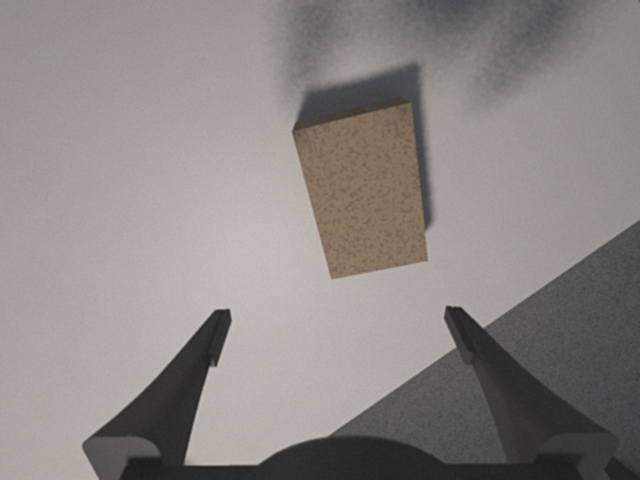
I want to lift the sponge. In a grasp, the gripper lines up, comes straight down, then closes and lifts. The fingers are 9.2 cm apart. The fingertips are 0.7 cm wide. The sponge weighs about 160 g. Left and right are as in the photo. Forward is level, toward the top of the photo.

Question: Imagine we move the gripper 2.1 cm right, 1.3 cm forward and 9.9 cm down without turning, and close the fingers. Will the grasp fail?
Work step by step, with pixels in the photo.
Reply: Open fingertips: (294, 200) and (434, 198)
Their height above the table: 1.6 cm
Way in: clear.
The fingers overlap it by 1.3 cm from their tips.
Width at the pads: 7.0 cm
Once gripped, the pads press on it about 10° from head-on.
Weight: about 160 g
Center of mass: (363, 193), 0.3 cm horizontally from the middle of where it's gripped
The pads can hold that.
Answer: No.

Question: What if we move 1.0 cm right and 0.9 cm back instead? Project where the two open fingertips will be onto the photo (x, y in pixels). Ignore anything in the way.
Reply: (256, 330) and (463, 328)

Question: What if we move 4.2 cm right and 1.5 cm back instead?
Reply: (327, 340) and (531, 338)
